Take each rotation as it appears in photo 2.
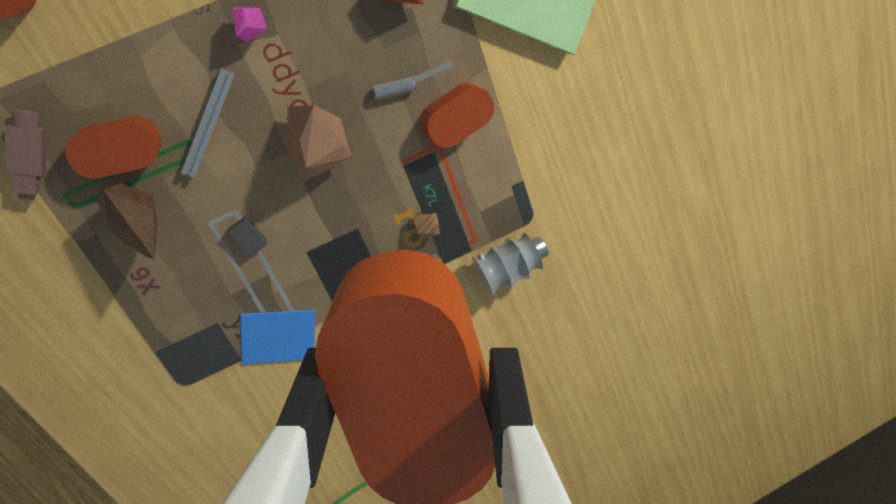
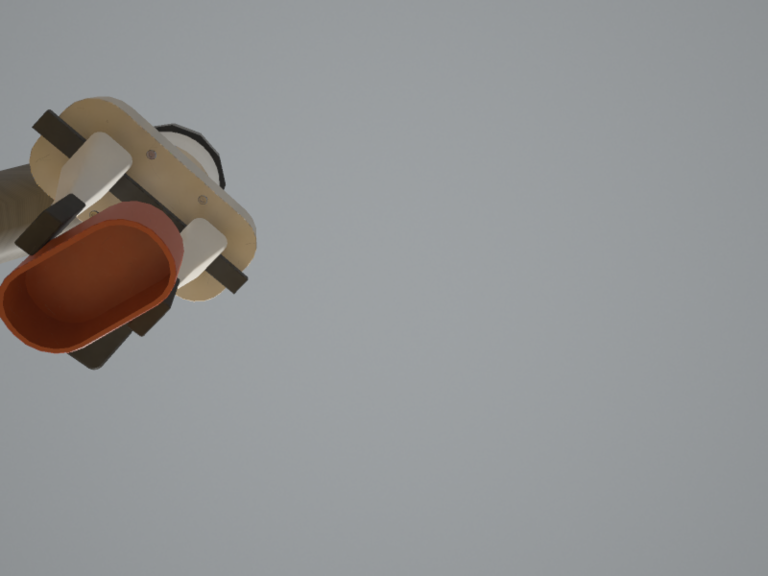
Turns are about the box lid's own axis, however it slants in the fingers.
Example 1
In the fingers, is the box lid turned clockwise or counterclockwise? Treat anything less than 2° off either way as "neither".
Clockwise
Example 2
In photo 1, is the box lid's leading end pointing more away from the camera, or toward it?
Away
